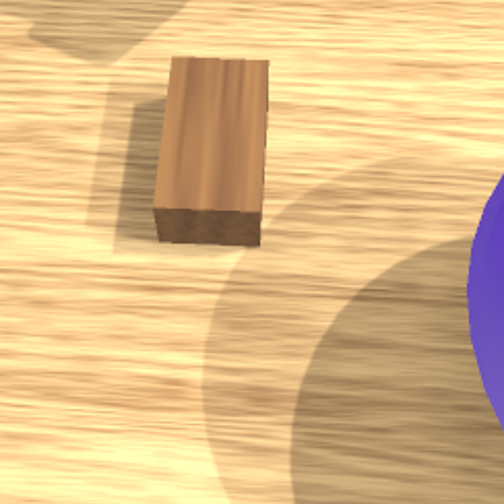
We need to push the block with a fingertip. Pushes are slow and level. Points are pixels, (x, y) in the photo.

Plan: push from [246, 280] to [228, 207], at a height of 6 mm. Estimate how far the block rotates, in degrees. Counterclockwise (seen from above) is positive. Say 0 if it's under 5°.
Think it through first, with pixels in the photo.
In the photo, it goes mostly up.
The center of mass is at [215, 149]. Projected to the push's height, it's at [215, 159].
The push's line passes through the center of mass.
Pushing up, through the center of mass, slides it with almost no turn.
Answer: 0
